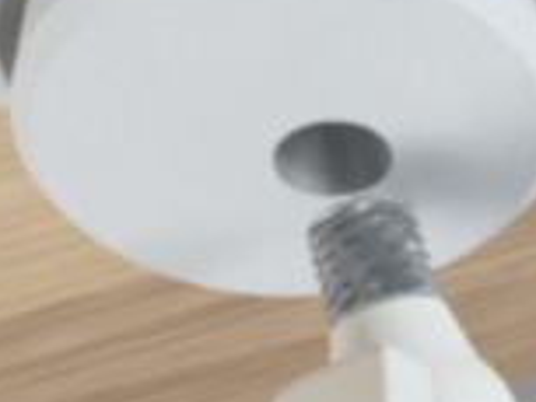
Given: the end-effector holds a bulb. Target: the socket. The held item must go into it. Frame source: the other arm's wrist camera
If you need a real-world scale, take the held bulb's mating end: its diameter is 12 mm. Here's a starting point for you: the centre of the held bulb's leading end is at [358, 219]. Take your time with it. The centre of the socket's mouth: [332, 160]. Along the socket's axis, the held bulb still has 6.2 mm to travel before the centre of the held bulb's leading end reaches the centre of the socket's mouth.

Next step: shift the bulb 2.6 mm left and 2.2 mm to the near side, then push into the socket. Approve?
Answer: No. Swing the bulb's back end 13 deg left and 10 deg to the near side, pivoting on its leading end. Then make that move, and guide it straight in.
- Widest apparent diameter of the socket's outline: 121 px
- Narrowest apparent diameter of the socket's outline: 76 px
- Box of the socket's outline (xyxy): [272, 120, 393, 196]
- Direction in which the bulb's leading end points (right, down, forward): [-0.23, -0.90, 0.38]
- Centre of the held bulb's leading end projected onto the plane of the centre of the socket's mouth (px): [356, 172]
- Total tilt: 16 deg
